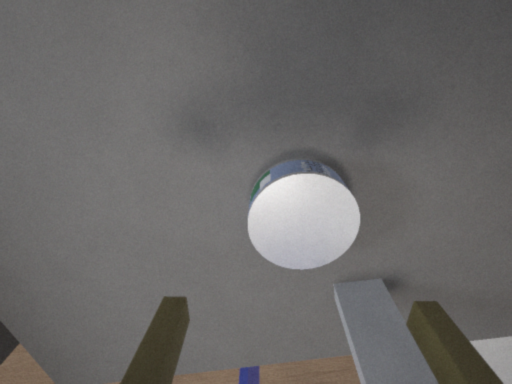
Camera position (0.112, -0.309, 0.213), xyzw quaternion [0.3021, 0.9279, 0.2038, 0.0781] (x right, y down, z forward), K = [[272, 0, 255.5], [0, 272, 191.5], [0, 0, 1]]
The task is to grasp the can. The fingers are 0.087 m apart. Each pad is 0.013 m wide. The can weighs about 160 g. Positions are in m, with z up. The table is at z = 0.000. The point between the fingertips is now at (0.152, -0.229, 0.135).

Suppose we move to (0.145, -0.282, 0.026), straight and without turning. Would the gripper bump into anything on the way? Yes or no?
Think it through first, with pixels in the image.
Path of the gripper's tip: (298, 311) to (245, 130)
Height above the table: 0.135 m to 0.026 m
Nothing is in the way.
Answer: No

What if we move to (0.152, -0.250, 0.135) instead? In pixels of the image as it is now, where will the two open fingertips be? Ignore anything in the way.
(150, 275) and (386, 279)

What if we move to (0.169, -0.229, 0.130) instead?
(163, 314) and (366, 318)
